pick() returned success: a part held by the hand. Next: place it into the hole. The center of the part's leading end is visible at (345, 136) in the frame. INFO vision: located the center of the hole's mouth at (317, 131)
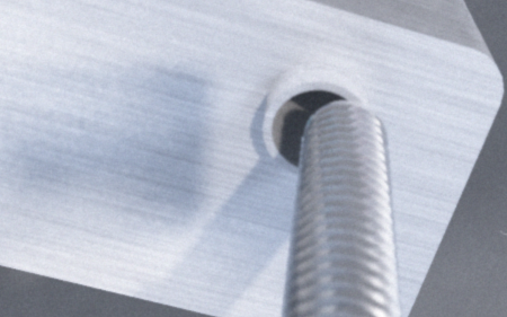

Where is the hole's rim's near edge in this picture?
(316, 89)
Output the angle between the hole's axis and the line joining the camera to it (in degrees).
28
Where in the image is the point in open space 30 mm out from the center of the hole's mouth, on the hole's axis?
(316, 263)
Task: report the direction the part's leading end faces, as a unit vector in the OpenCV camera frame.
[0.02, -0.38, 0.93]
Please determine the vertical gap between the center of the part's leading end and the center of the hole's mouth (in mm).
1.5
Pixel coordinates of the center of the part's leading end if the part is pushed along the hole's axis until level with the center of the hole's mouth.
(344, 131)
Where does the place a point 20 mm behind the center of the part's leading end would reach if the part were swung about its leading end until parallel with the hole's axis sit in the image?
(349, 218)
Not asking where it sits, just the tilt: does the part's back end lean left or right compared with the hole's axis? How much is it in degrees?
2° left
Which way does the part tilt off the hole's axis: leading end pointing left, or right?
Right
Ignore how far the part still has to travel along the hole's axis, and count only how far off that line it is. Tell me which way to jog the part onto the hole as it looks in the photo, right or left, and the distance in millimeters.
Left, 3.9 millimeters
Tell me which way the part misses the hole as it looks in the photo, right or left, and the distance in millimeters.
Right, 3.9 millimeters
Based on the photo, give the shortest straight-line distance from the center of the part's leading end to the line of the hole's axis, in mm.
3.9
